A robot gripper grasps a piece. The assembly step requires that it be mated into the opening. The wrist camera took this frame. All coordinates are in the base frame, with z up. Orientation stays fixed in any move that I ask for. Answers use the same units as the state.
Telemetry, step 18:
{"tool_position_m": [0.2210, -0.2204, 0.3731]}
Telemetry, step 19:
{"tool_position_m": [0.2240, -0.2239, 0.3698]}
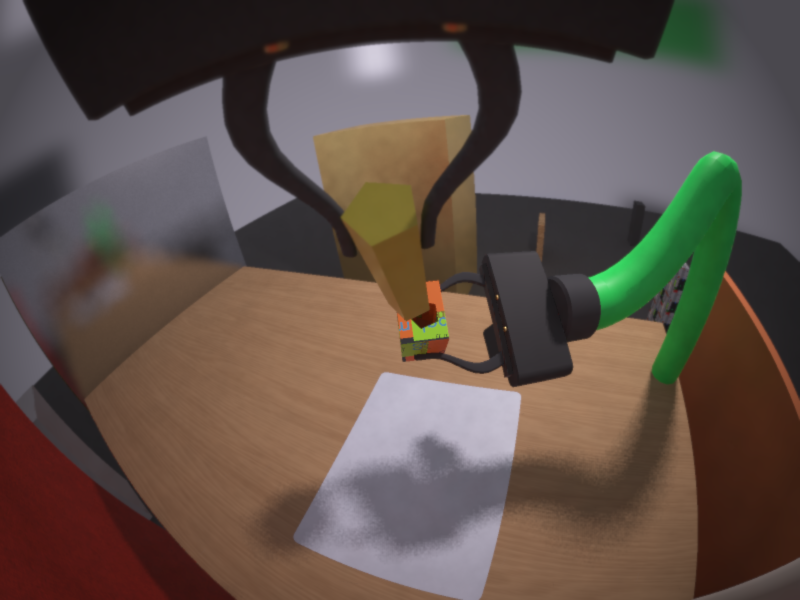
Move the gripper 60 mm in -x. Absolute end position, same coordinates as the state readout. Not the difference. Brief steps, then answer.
Now at [0.2240, -0.2239, 0.3698]
Move by [-0.0600, 0.0000, 0.0000]
x: 0.2240 - 0.0600 = 0.1640
y: -0.2239 + 0.0000 = -0.2239
z: 0.3698 + 0.0000 = 0.3698
Answer: [0.1640, -0.2239, 0.3698]
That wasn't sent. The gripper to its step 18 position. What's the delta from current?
[-0.0030, 0.0035, 0.0033]
